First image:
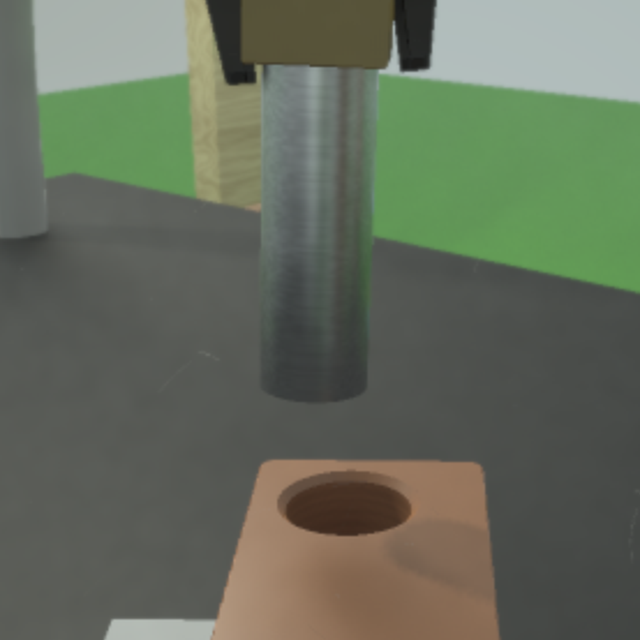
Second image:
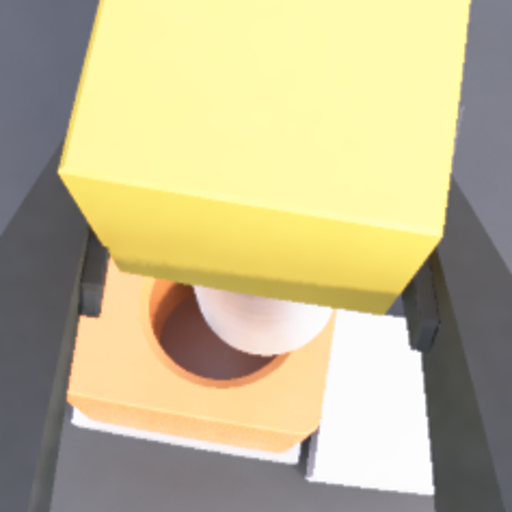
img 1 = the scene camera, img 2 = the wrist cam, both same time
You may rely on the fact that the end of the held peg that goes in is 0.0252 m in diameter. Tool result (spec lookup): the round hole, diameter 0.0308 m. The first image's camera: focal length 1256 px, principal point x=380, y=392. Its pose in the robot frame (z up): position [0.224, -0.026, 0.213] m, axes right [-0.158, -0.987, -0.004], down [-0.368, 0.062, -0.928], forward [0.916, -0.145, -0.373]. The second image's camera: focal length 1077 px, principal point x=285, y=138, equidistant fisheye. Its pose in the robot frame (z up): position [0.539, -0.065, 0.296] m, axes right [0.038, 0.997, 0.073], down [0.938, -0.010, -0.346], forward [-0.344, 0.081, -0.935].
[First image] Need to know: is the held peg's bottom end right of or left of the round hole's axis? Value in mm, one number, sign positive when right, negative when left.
-8

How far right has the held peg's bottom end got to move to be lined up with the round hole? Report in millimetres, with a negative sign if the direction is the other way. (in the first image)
+8

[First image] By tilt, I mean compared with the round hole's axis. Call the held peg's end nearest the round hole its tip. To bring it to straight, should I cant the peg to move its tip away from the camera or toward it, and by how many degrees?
Tip away from the camera, 2.2°

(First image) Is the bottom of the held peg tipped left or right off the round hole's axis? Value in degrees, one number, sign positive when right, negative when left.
-2.5

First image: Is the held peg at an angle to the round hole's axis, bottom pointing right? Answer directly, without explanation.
No

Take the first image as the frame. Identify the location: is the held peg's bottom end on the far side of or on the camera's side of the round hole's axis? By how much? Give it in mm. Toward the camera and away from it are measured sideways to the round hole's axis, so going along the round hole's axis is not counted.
Far side, 2 mm

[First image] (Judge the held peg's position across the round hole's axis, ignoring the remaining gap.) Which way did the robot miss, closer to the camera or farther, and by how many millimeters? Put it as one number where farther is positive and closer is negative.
+2 mm
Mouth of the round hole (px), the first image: x=348, y=501
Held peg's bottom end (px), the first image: x=313, y=384
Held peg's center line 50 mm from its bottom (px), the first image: x=318, y=171
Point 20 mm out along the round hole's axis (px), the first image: x=347, y=425
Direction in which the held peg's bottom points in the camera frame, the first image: [-0.04, 0.94, 0.34]
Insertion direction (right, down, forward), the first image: [0.00, 0.93, 0.37]
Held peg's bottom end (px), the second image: x=266, y=286
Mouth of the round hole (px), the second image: x=222, y=306
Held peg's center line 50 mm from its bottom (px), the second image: x=270, y=219
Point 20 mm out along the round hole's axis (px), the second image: x=223, y=285
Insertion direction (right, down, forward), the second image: [-0.07, 0.35, 0.94]
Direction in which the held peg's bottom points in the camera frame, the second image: [-0.03, 0.31, 0.95]
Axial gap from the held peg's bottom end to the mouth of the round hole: 30 mm
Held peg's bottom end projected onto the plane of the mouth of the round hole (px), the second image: x=258, y=317
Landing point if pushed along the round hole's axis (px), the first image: x=316, y=499

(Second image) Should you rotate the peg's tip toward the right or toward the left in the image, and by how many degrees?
Toward the left, 2.7°

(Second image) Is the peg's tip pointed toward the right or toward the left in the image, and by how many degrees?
Toward the right, 2.7°

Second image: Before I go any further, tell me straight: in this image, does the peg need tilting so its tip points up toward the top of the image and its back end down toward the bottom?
No
